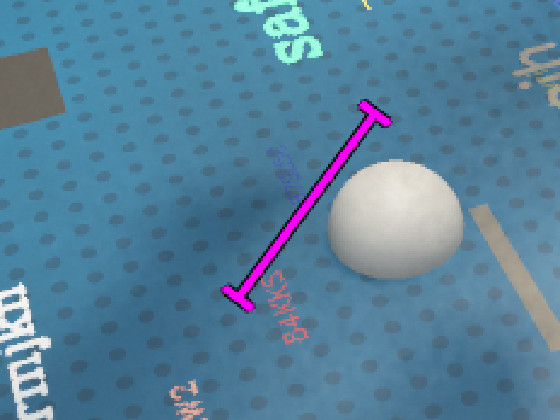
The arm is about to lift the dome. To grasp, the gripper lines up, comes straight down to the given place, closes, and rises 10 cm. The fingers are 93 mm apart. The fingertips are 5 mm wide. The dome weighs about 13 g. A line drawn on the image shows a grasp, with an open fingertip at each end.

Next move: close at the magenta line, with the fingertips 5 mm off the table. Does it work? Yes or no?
No
